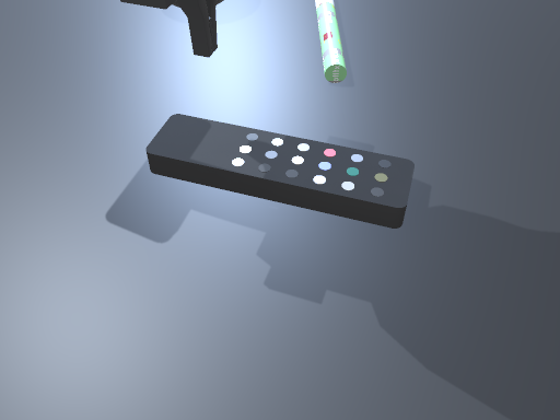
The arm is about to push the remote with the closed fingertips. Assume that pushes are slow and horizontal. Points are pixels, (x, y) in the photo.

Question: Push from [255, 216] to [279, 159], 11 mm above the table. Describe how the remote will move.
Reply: It slides along with almost no turn.
